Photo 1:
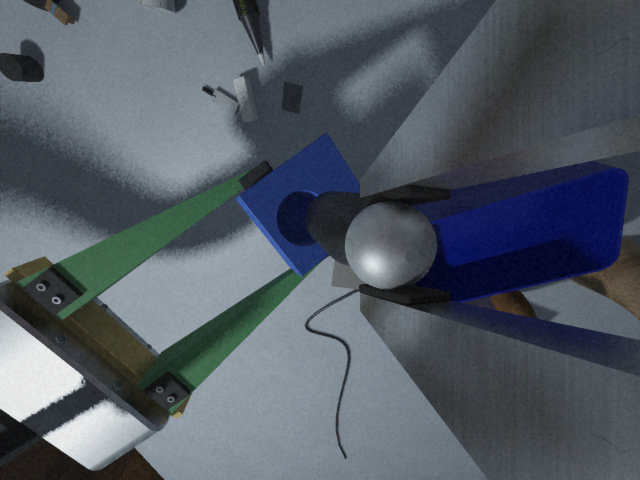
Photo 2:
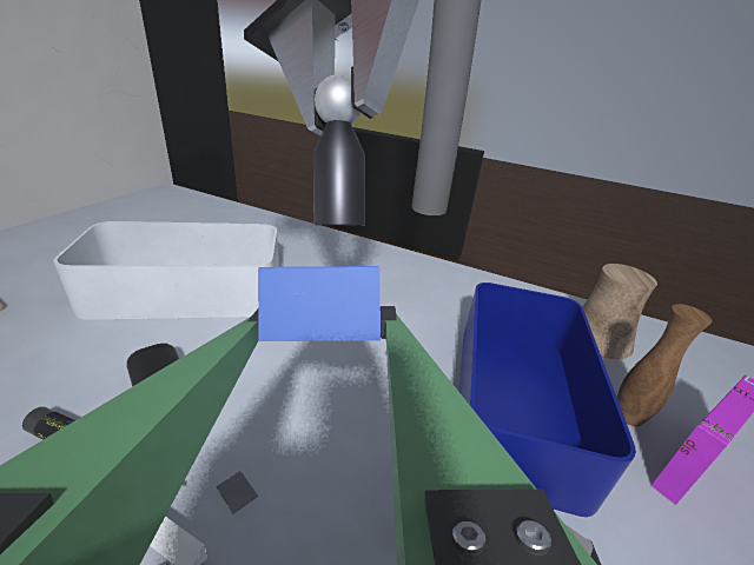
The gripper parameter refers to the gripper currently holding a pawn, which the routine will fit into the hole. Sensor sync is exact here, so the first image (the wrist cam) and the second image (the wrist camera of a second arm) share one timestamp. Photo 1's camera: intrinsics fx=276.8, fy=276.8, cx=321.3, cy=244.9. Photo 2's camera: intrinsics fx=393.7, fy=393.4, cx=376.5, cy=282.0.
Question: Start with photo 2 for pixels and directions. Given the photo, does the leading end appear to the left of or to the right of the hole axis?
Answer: right
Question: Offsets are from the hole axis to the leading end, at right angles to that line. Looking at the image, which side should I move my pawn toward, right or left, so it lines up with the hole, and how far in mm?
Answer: Left, 4.1 mm
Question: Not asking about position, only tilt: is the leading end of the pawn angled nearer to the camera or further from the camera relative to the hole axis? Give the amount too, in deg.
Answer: further, 9 degrees
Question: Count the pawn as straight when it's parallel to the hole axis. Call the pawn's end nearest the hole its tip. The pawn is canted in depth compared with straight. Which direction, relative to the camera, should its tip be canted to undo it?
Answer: Toward the camera
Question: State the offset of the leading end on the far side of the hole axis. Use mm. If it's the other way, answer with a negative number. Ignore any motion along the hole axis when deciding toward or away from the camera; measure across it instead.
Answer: 4.3
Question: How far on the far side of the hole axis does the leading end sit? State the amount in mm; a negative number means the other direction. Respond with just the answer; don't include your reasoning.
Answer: 4.3
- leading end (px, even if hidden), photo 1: (332,219)
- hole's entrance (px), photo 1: (304,218)
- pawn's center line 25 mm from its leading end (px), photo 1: (354,229)
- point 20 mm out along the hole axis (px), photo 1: (319,219)
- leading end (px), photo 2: (339,225)
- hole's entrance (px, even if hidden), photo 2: (329,268)
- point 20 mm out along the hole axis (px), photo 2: (329,217)
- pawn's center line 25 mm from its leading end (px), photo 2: (339,161)
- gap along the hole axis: 17.4 mm
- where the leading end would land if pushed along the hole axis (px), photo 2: (339,268)
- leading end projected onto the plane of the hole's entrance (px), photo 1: (317,218)
